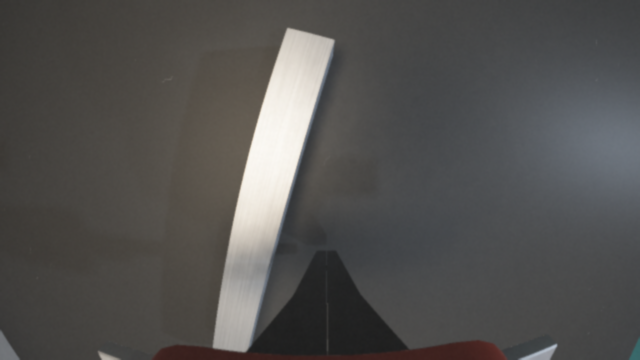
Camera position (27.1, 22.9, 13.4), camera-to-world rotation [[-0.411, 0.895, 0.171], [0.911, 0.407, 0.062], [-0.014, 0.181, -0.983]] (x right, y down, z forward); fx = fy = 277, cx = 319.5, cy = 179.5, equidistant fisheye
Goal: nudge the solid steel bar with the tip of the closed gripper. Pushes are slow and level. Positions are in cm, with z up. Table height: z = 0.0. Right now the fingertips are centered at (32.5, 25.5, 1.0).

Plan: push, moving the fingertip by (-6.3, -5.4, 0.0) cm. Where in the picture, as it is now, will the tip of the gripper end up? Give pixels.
(273, 88)

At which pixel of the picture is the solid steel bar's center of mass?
(258, 232)

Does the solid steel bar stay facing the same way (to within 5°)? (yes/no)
no
